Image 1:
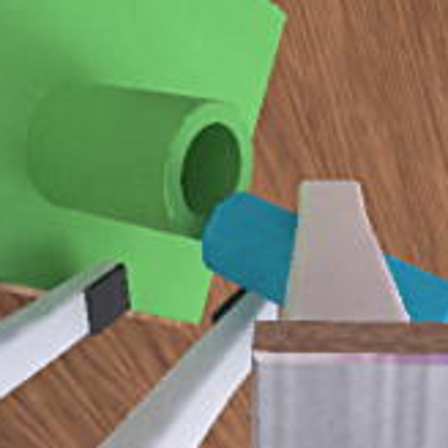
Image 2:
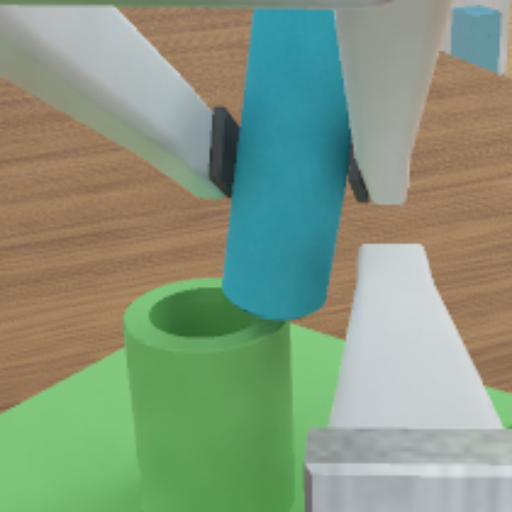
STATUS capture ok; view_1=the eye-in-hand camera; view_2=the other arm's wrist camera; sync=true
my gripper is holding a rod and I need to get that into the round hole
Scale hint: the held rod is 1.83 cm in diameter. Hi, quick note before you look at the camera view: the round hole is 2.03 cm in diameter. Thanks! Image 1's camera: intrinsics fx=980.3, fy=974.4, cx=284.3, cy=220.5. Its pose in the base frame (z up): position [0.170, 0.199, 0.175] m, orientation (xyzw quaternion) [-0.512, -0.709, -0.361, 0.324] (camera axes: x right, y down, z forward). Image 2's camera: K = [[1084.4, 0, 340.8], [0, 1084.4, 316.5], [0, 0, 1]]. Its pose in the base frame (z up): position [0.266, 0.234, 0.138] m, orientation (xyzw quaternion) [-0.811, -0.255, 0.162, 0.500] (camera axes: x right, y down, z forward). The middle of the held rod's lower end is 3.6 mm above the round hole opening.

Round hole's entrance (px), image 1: (212, 171)
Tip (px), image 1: (226, 230)
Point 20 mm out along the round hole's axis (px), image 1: (292, 186)
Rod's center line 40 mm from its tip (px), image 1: (386, 306)
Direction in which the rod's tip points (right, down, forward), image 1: [-0.78, -0.36, 0.51]
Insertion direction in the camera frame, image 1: [-0.83, -0.18, 0.53]
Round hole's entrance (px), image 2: (206, 311)
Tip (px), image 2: (273, 296)
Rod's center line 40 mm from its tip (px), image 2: (305, 76)
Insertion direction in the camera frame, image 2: [0.01, 0.89, 0.45]
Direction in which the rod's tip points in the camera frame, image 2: [-0.16, 0.84, 0.51]
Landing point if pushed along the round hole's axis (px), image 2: (274, 315)
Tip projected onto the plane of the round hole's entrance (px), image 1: (212, 227)
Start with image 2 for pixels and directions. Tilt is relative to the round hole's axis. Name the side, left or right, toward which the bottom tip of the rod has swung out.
left
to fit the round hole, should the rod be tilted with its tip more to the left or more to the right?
right
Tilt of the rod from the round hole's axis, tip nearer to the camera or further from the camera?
Further
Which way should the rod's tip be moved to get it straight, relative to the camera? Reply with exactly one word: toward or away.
toward
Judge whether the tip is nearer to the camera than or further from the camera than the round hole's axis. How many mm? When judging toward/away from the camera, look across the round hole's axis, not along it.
Nearer, 3.0 mm
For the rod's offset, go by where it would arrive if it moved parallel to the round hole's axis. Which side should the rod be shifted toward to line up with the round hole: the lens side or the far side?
the far side
